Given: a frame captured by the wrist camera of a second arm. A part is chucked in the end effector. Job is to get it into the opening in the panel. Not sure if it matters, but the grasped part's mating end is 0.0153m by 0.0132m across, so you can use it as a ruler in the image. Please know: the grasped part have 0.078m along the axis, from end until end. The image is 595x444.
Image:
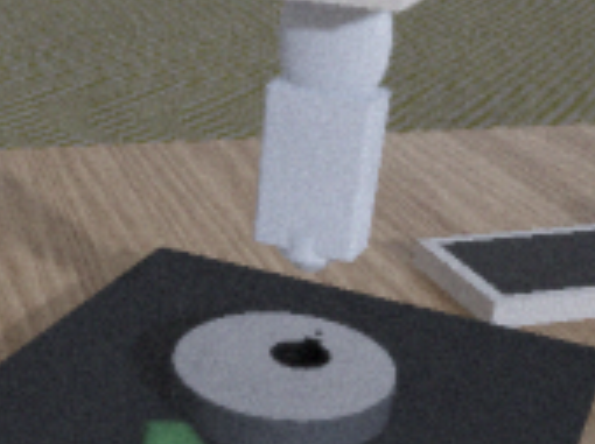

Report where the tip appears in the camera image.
(307, 265)
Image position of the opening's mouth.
(300, 354)
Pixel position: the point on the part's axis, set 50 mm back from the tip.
(335, 21)
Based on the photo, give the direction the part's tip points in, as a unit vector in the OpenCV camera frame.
[-0.03, 0.84, 0.55]
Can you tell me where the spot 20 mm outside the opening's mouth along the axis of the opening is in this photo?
(310, 275)
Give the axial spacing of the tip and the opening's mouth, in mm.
24.5 mm
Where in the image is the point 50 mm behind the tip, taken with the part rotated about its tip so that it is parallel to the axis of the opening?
(335, 21)
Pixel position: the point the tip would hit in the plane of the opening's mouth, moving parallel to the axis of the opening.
(295, 365)
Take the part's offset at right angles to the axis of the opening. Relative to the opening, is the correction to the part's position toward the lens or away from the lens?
Away from the lens
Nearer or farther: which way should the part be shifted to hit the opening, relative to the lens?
Farther
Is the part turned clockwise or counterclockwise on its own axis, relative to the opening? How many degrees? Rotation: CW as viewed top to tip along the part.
0 degrees
